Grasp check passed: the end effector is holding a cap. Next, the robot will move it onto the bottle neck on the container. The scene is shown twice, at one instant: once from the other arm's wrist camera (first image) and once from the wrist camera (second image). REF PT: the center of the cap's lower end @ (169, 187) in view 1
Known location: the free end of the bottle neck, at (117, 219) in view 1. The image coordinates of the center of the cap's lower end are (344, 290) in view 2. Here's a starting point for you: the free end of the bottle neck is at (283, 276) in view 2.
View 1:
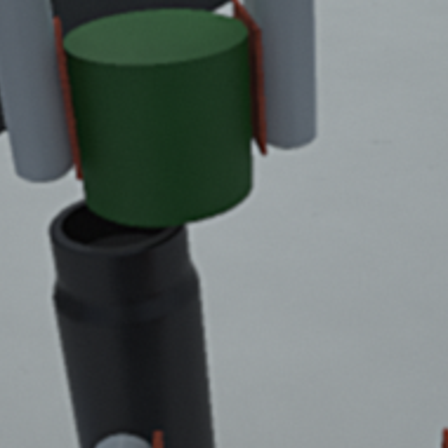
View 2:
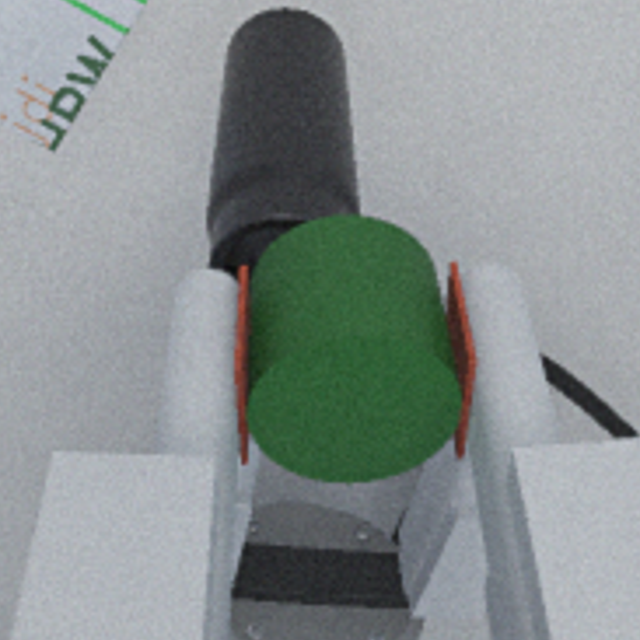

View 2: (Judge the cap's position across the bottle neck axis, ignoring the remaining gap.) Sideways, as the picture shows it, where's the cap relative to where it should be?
Too far right
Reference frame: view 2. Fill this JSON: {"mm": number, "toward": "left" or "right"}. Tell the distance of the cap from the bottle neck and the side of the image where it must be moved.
{"mm": 10.8, "toward": "left"}
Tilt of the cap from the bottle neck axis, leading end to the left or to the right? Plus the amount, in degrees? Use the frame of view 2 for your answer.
Left, 1°
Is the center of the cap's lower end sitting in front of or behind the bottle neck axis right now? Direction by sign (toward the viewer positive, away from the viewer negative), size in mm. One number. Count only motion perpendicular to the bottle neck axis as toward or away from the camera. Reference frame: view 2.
0.5
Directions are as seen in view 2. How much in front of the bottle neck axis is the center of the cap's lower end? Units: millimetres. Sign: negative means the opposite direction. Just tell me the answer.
0.5
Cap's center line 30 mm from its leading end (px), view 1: (156, 38)
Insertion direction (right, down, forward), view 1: [0.06, 0.87, 0.49]
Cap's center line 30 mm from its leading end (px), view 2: (354, 412)
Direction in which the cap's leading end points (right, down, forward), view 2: [0.00, -0.46, 0.89]
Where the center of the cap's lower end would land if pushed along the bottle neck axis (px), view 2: (343, 272)
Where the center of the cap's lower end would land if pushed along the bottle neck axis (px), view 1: (171, 210)
